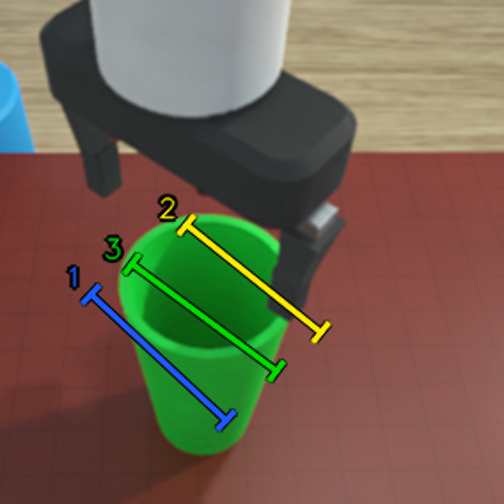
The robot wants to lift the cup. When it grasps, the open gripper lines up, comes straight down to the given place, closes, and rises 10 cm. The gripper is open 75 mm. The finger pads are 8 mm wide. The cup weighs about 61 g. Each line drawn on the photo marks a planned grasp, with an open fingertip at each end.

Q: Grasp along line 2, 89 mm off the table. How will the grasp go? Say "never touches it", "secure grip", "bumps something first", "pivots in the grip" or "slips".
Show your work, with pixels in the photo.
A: Open fingertips: (186, 224) and (320, 332)
Way in: clear.
The fingers overlap it by 21 mm from their tips.
They meet a corner or a slope.
That's too steep for friction to hold.
Answer: slips
